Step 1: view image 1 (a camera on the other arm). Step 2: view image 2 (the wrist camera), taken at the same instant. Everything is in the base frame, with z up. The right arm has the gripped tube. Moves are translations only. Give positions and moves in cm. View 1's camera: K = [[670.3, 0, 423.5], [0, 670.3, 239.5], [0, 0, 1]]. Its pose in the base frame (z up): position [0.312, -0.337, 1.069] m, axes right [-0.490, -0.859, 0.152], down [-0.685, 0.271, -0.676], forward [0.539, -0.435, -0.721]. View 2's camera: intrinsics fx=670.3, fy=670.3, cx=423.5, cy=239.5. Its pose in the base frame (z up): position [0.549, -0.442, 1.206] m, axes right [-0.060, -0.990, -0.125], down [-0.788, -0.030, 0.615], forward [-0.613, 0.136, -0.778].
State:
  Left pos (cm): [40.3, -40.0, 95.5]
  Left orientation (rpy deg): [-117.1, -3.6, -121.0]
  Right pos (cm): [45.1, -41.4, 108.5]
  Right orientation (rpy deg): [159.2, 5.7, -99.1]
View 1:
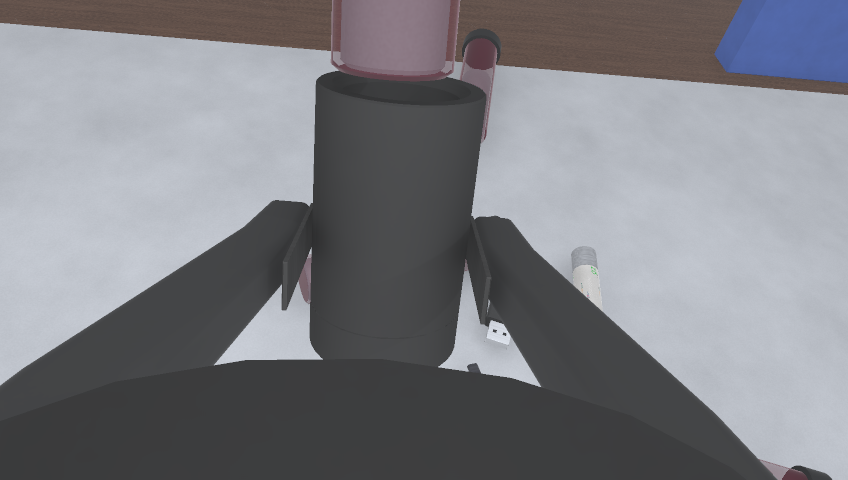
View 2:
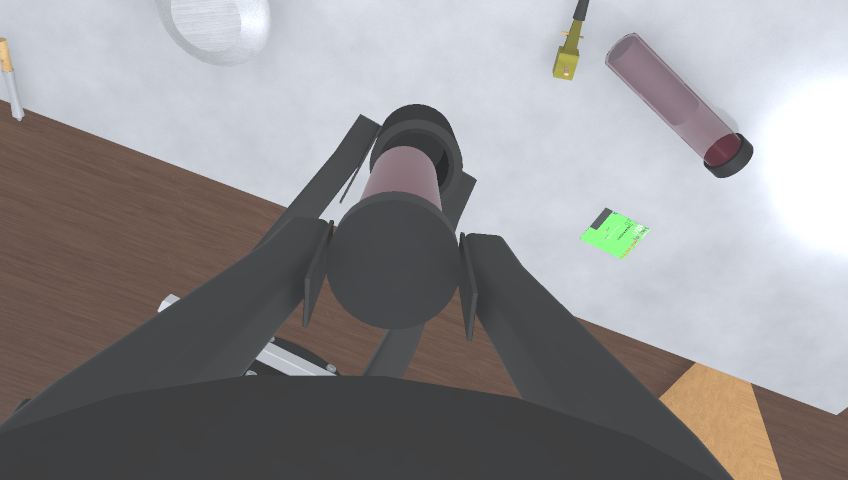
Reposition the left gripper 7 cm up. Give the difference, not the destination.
[0.0, 0.0, 7.0]
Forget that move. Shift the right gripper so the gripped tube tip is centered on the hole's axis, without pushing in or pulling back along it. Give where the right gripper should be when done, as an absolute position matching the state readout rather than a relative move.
[45.4, -41.9, 108.3]
